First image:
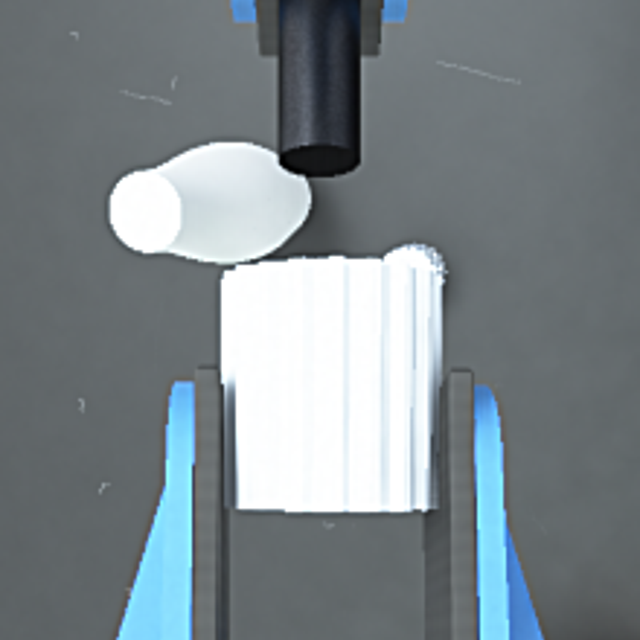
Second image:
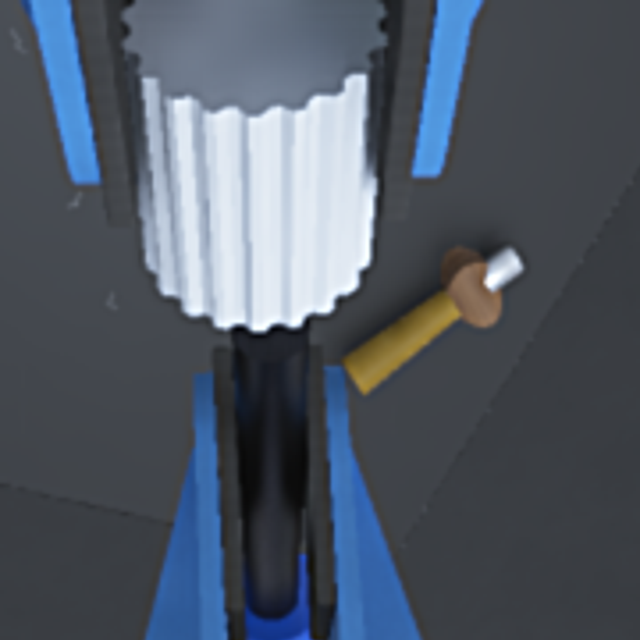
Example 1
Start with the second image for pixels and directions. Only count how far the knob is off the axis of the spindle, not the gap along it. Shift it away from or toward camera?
Toward

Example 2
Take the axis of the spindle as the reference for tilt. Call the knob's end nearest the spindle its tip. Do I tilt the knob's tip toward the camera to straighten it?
No.

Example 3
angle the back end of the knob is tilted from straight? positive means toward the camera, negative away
-7°

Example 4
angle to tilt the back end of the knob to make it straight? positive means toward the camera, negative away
+7°

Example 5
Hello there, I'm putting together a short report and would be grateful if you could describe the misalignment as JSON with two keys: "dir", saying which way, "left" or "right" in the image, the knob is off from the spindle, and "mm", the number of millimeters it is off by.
{"dir": "left", "mm": 1.1}

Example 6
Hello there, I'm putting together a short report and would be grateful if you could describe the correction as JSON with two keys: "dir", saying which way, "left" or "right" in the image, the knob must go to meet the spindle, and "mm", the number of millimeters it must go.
{"dir": "right", "mm": 1.1}
